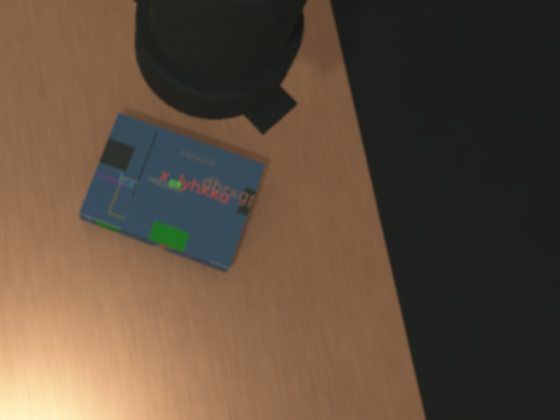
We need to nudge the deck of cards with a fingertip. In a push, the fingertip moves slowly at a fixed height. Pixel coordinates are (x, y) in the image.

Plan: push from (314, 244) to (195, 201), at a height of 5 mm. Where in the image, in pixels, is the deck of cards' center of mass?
(171, 192)

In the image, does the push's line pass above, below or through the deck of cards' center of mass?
Through it

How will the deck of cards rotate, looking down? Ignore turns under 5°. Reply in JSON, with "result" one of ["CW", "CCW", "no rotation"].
{"result": "no rotation"}
